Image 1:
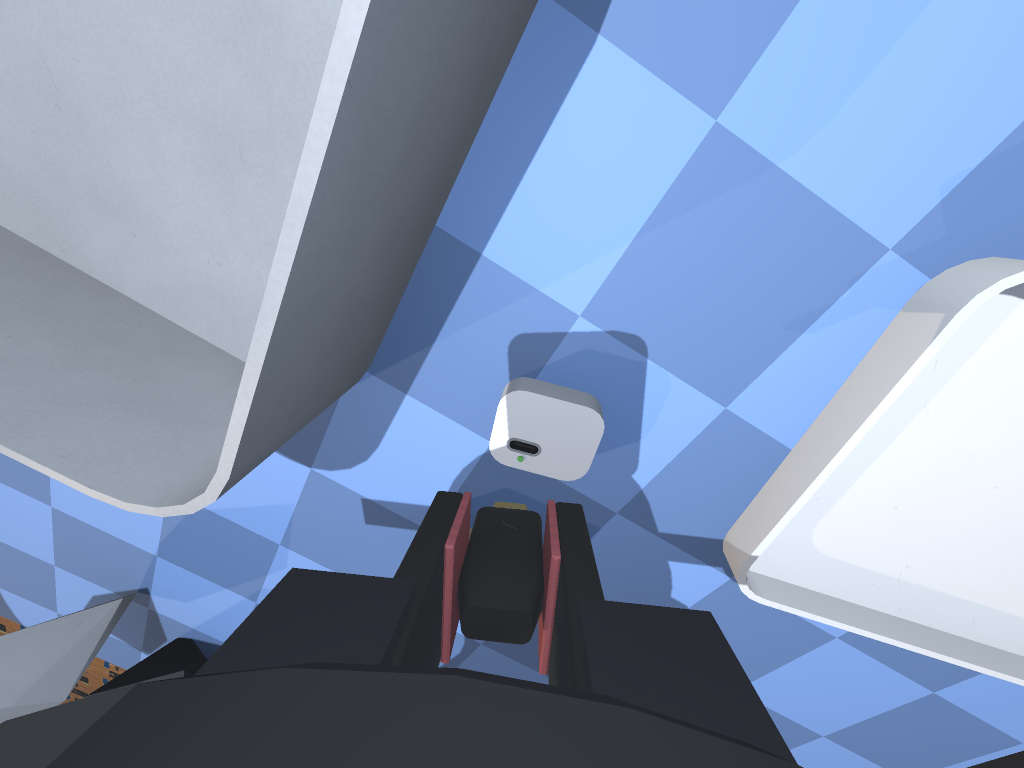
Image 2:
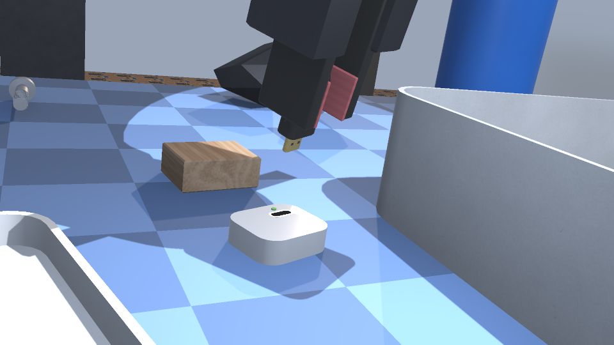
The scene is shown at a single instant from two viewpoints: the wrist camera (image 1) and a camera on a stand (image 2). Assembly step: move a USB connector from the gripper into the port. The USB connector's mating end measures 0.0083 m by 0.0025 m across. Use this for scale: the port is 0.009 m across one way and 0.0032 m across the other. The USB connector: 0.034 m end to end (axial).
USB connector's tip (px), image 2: [290, 149]
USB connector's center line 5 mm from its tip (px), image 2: [294, 137]
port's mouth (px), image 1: [523, 447]
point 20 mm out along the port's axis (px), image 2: [287, 163]
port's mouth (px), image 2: [281, 213]
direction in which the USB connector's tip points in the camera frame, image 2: [-0.27, 0.84, 0.46]
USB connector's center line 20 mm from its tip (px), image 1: [503, 563]
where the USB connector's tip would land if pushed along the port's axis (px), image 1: [521, 446]
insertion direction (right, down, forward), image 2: [-0.13, 0.94, 0.30]
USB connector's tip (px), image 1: [510, 506]
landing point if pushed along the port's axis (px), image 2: [282, 213]
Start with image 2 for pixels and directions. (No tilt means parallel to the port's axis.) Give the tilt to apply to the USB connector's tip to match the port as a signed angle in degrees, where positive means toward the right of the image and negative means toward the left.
+8°
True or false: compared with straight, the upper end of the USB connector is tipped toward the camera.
True
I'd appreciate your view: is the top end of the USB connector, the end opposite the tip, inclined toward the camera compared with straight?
Yes
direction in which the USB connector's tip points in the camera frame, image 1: [0.06, -0.21, 0.98]
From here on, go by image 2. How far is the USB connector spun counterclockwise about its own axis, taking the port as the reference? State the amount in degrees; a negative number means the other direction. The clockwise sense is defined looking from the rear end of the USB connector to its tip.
10
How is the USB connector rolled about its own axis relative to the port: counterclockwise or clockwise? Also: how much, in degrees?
10 degrees counterclockwise
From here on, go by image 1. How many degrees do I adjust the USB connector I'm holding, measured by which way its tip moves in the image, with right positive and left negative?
2°
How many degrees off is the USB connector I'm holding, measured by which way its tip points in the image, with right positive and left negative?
-2°
